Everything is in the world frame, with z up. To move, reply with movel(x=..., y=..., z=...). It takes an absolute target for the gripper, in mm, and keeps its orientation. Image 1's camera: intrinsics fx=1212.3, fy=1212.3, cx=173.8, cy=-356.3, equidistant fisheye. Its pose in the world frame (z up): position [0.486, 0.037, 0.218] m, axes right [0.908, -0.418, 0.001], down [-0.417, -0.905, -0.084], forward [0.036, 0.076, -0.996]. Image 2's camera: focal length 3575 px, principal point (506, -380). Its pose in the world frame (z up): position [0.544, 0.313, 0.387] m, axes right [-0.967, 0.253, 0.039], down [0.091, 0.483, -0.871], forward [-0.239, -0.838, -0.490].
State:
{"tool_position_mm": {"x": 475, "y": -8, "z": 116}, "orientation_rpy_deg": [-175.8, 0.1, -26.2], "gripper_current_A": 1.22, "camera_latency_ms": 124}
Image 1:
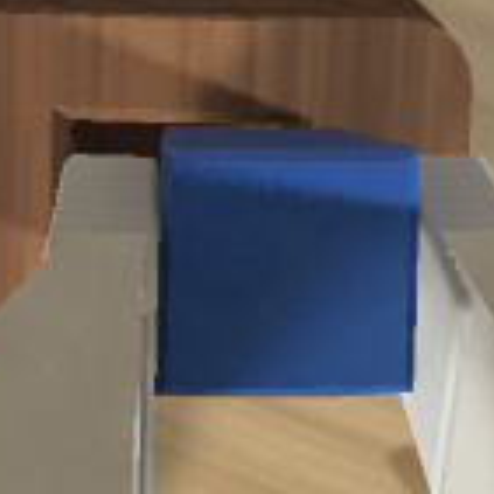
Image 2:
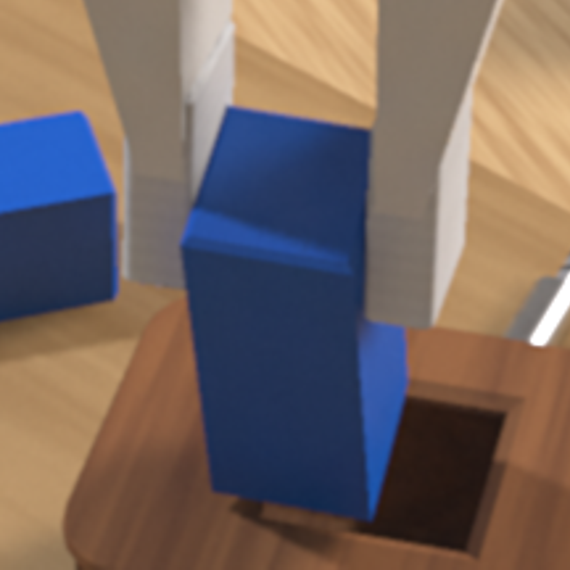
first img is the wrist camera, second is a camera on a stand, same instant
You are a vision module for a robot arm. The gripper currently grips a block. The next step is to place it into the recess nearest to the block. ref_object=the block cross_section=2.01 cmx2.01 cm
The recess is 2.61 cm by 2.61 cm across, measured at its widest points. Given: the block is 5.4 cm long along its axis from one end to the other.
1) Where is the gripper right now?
{"x": 475, "y": -8, "z": 116}
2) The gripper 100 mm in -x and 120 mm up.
movel(x=375, y=-8, z=236)
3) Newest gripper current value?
1.22 A
